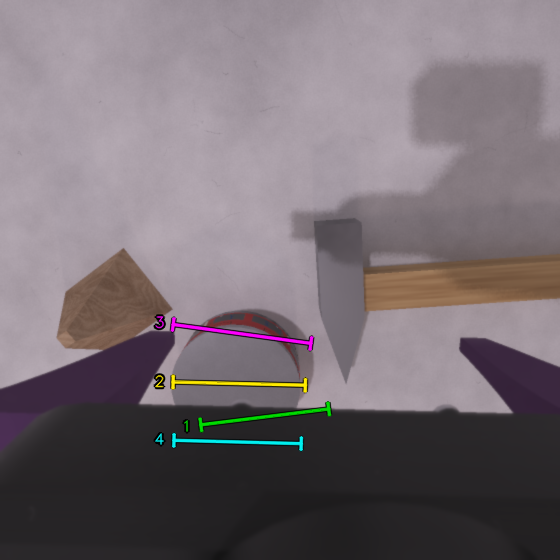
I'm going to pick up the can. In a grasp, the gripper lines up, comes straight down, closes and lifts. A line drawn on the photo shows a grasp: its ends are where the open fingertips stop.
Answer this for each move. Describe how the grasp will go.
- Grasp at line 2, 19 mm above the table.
It's held firmly, and lifts cleanly.
